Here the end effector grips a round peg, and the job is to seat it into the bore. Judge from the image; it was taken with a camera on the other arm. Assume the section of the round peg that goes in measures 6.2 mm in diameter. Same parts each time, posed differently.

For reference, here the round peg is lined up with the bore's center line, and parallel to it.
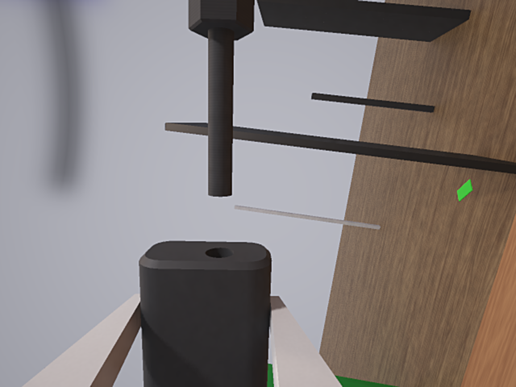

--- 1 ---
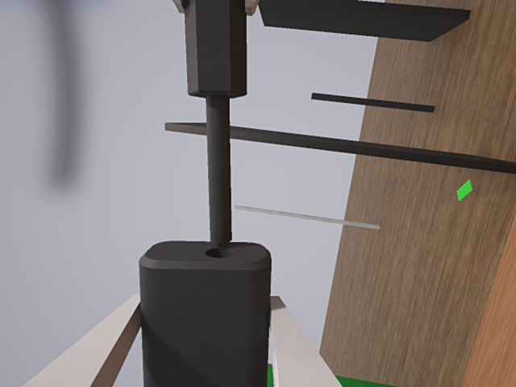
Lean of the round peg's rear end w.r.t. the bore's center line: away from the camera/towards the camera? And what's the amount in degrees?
0°

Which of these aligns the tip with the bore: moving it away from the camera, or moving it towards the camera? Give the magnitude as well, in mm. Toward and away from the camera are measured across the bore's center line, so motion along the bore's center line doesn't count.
5.6 mm towards
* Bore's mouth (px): (219, 252)

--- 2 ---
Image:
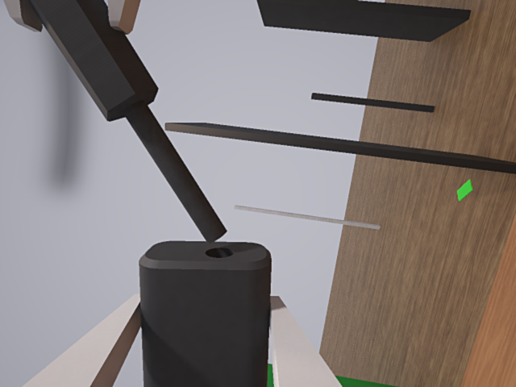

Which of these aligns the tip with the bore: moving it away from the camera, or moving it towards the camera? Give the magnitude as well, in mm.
1.5 mm towards
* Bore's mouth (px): (219, 252)

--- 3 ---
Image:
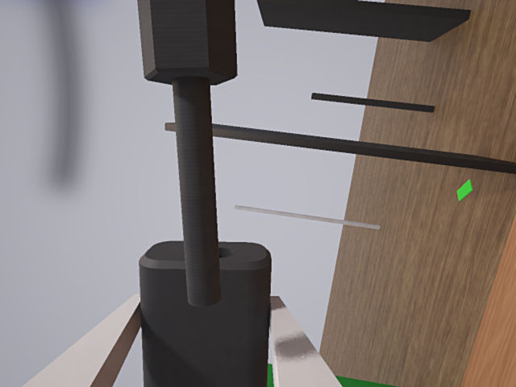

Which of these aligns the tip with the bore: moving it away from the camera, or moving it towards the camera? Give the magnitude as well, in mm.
25.0 mm away
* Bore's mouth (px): (219, 252)

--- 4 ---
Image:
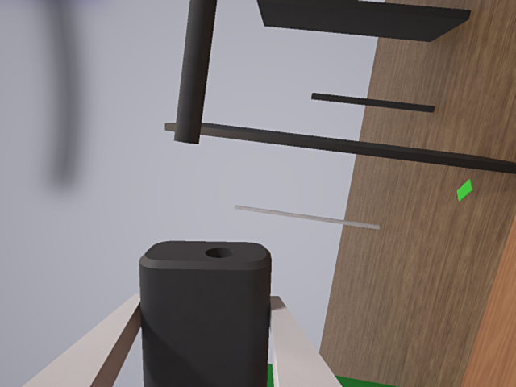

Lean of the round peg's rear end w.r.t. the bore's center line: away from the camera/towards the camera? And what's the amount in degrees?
1° towards
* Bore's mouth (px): (219, 252)
